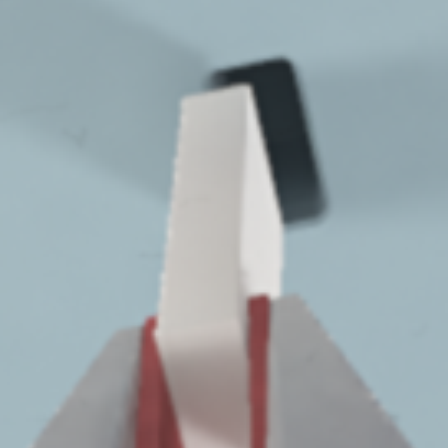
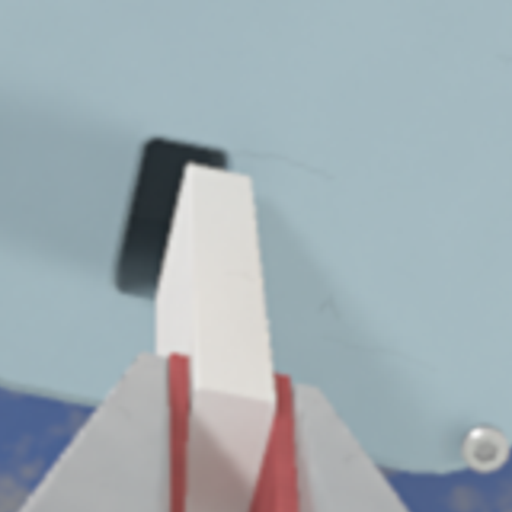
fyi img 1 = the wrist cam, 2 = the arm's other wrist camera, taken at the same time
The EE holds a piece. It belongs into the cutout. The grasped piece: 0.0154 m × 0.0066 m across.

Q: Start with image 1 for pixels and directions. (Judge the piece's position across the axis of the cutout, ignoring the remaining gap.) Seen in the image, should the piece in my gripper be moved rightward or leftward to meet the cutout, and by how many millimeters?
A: Rightward, 3.5 mm
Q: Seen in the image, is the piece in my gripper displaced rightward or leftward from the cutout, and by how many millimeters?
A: Leftward, 3.5 mm
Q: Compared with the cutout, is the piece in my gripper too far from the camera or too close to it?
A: It's too far from the camera.
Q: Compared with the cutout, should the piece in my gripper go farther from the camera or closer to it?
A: It should go closer to the camera.
